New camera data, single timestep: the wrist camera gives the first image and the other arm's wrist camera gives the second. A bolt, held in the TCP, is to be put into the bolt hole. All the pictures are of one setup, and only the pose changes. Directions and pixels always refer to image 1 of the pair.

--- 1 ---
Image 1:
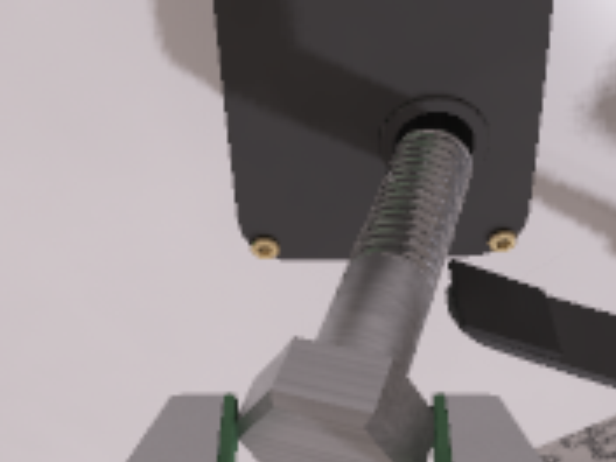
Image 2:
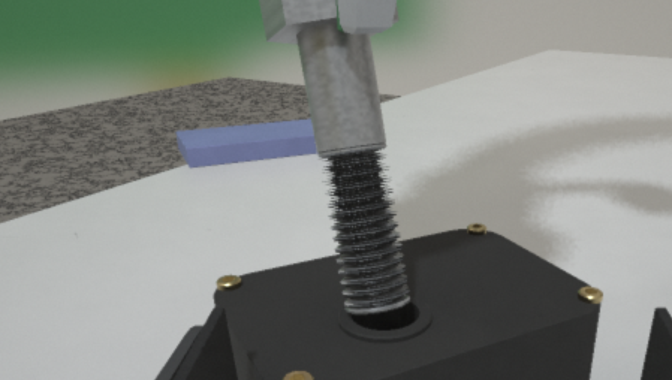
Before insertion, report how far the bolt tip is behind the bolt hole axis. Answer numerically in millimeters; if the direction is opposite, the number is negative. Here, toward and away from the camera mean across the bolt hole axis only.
1.7

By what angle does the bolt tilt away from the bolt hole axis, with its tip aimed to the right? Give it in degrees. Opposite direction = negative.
17
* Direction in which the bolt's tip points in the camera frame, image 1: [0.30, -0.46, 0.84]
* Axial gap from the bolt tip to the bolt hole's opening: 2.3 mm

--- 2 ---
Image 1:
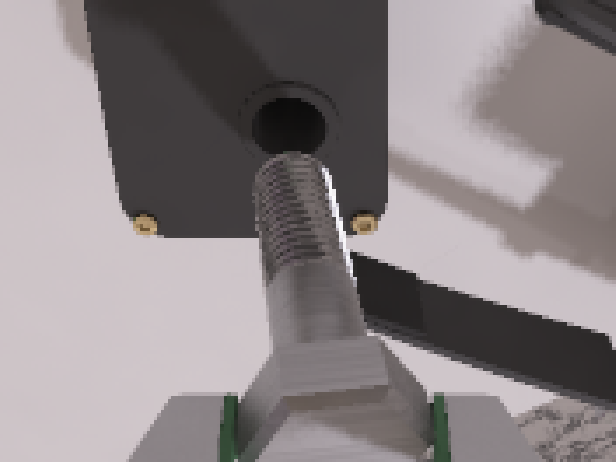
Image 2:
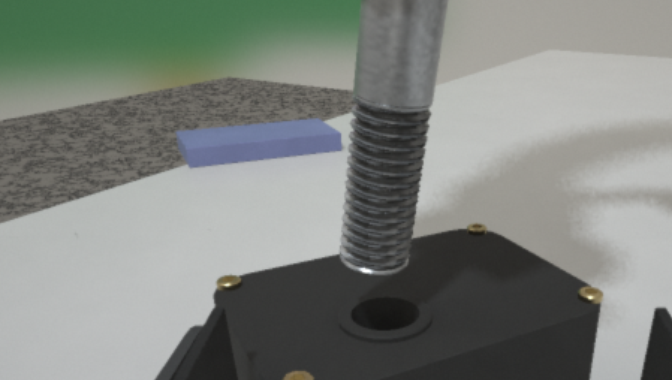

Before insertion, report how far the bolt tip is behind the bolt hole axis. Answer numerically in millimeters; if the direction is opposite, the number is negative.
2.8

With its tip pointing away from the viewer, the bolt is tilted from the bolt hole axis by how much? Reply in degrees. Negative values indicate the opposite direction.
6

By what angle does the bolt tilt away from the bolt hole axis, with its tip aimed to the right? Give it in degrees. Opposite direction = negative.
-7
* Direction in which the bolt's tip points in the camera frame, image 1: [-0.13, -0.36, 0.92]
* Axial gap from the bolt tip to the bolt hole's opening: 15.0 mm
